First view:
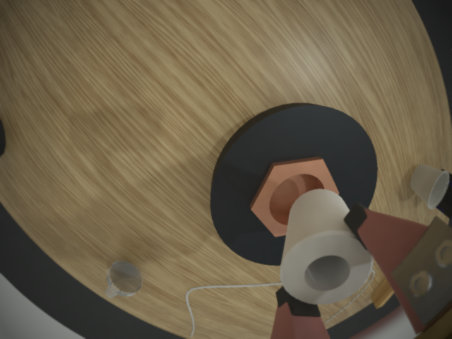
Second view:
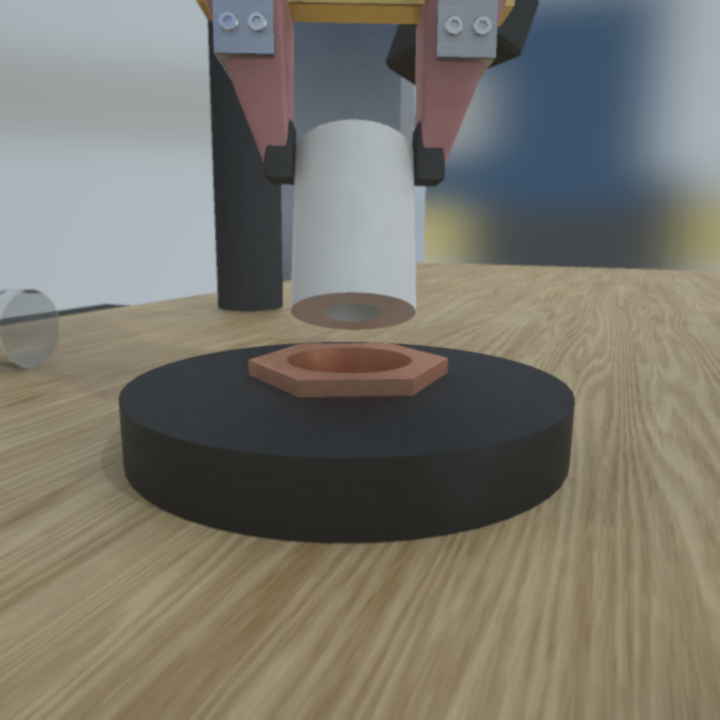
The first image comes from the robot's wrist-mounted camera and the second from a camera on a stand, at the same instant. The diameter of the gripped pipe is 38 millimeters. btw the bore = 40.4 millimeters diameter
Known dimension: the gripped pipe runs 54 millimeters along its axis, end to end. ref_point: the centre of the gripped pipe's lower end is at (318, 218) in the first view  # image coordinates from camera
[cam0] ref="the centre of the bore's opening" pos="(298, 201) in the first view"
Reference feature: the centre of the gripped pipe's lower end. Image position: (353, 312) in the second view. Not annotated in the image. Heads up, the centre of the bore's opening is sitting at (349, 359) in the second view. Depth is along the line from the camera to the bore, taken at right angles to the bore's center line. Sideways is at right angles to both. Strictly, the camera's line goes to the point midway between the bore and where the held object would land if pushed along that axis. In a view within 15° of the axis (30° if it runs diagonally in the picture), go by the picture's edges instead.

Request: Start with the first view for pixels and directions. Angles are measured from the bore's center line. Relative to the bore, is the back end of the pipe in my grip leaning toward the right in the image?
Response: No

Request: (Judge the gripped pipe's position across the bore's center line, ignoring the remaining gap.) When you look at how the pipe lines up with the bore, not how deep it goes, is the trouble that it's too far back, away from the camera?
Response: Yes

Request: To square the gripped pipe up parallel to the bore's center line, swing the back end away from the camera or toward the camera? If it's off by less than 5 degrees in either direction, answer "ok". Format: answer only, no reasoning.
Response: away

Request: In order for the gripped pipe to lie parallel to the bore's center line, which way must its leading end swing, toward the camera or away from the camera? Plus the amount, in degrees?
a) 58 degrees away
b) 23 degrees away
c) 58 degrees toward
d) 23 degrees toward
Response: d
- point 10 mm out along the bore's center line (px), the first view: (303, 209)
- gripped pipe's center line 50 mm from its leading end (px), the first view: (326, 268)
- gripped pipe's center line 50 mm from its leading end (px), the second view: (354, 164)
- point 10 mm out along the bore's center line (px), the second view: (349, 328)
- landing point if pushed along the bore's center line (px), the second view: (353, 365)
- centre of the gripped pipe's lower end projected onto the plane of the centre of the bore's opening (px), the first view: (308, 204)

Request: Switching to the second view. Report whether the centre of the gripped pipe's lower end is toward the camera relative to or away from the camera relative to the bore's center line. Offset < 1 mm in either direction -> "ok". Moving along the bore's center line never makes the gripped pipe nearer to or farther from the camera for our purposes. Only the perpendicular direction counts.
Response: toward

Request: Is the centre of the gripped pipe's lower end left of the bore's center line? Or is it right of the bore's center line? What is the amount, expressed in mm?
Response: right, 1 mm
